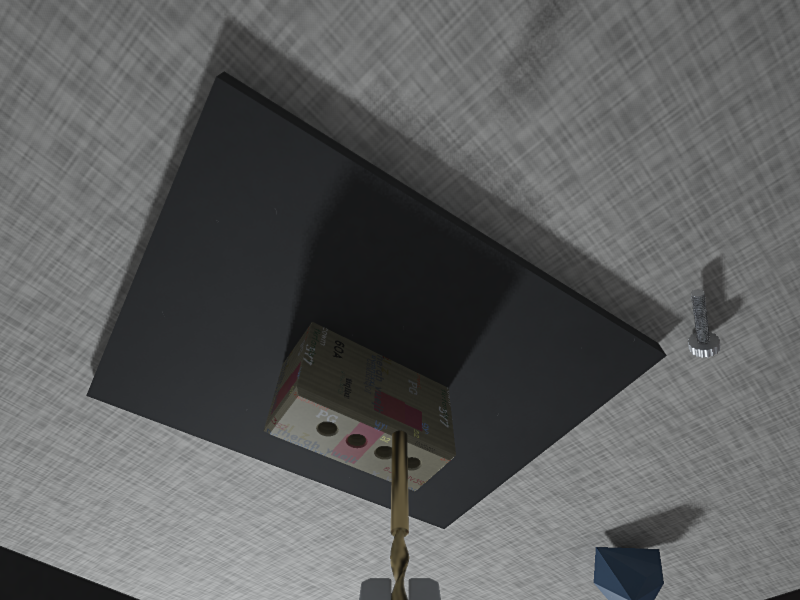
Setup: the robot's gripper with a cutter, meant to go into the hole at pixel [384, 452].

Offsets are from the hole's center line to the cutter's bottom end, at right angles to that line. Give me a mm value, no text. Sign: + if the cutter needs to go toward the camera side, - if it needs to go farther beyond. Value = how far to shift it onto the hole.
-16.2
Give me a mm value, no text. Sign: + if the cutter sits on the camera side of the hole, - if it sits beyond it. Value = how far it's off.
16.2
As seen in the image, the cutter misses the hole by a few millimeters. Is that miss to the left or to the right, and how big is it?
To the right, 4.4 mm
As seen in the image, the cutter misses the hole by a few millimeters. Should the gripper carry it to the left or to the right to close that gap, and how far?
To the left, 4.4 mm
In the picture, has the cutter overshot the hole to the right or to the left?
It has overshot to the right.
